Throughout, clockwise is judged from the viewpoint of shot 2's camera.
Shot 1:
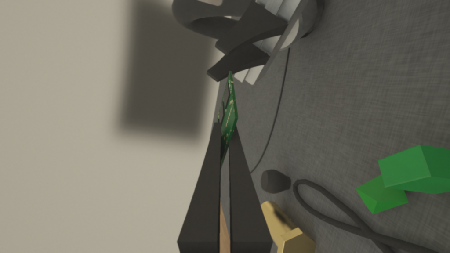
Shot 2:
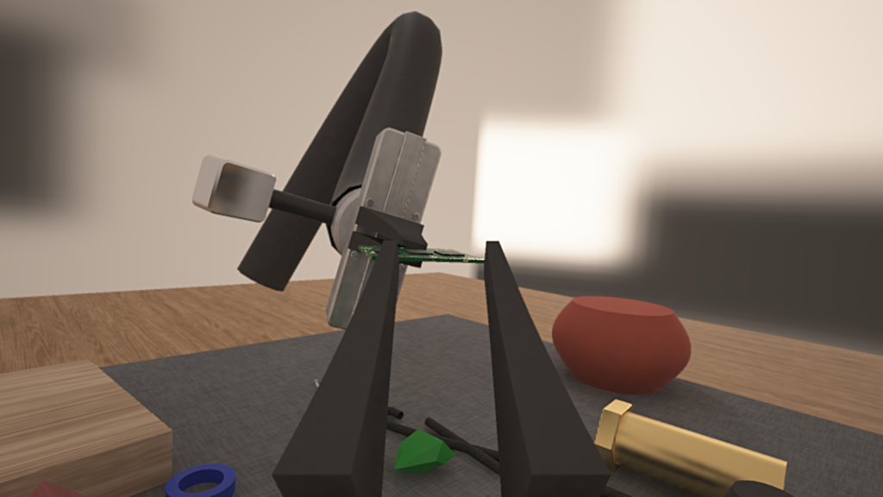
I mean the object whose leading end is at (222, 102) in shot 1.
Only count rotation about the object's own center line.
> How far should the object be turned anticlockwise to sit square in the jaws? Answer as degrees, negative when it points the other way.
-13
